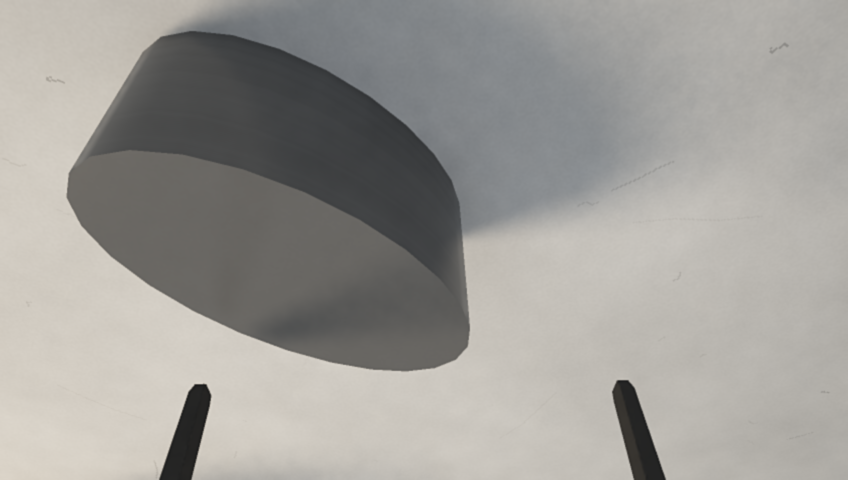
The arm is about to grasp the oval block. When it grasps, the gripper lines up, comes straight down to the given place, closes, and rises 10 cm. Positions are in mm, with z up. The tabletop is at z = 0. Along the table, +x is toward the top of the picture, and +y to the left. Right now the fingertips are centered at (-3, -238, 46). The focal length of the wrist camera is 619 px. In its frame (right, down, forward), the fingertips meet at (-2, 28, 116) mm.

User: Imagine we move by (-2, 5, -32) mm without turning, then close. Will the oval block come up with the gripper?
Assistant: No

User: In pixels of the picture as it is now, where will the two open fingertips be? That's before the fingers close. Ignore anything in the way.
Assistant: (220, 271) and (555, 269)

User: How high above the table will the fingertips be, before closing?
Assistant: 14 mm

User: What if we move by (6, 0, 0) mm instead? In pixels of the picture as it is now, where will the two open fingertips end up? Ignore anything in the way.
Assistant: (201, 373) and (621, 369)

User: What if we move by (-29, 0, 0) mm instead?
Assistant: (242, 461) and (585, 457)

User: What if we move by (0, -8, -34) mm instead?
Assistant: (278, 256) and (613, 254)

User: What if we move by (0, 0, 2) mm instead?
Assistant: (207, 398) and (616, 394)
